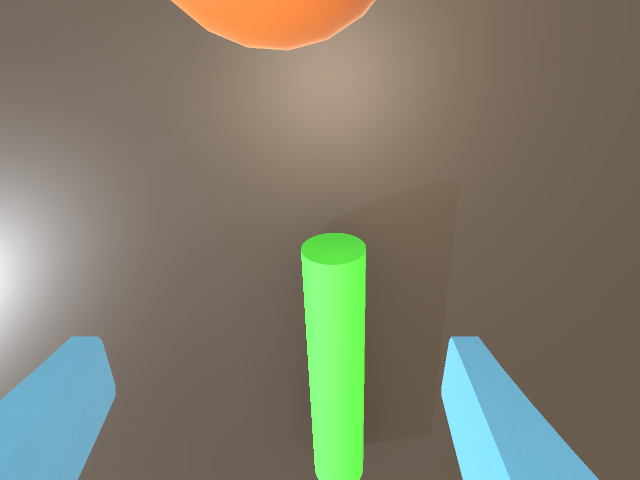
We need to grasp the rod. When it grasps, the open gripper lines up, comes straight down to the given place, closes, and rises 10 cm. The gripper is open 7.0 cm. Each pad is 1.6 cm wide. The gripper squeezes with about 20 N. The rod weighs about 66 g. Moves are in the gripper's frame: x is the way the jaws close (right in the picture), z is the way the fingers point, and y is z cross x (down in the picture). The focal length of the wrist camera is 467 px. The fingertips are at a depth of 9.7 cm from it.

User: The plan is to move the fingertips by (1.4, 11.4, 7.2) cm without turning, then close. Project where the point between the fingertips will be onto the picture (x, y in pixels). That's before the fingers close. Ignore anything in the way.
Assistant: (332, 438)

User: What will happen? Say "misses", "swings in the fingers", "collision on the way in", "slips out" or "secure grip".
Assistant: misses

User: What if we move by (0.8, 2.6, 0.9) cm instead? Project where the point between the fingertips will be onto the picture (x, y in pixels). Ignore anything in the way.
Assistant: (316, 416)

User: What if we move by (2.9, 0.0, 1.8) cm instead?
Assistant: (402, 312)
